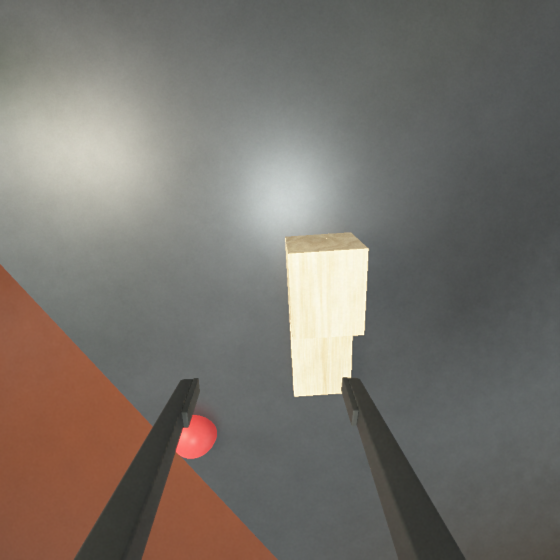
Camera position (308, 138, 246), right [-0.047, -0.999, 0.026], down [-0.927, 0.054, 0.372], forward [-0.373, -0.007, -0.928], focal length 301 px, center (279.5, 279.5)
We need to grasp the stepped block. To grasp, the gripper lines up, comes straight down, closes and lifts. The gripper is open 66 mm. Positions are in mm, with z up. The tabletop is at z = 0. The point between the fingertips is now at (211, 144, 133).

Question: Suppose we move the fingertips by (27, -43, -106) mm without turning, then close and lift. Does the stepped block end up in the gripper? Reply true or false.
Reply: true

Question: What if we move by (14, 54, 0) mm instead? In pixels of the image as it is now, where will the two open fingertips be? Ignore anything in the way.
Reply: (72, 366) and (222, 365)

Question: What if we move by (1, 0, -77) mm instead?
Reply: (223, 306) and (317, 306)

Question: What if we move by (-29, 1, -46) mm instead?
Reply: (220, 370) and (323, 369)

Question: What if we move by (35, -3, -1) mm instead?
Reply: (194, 316) and (350, 316)

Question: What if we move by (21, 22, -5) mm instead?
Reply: (147, 342) and (292, 341)

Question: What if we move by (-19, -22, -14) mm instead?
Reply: (252, 393) and (376, 392)

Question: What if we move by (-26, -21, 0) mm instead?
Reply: (250, 424) and (382, 422)

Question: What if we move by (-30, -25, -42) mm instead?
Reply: (261, 373) and (364, 372)
